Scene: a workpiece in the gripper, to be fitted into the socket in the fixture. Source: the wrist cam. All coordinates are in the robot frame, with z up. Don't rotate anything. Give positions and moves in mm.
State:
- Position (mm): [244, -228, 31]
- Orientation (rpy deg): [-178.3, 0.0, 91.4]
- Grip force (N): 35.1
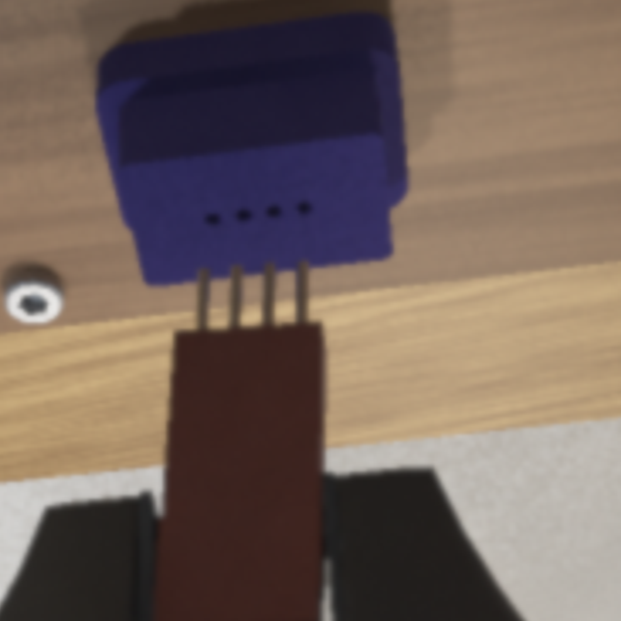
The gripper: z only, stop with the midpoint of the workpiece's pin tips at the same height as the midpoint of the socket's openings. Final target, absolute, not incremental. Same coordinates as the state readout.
[244, -228, 20]

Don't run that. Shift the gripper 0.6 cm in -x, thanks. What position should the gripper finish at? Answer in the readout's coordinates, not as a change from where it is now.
[238, -228, 31]
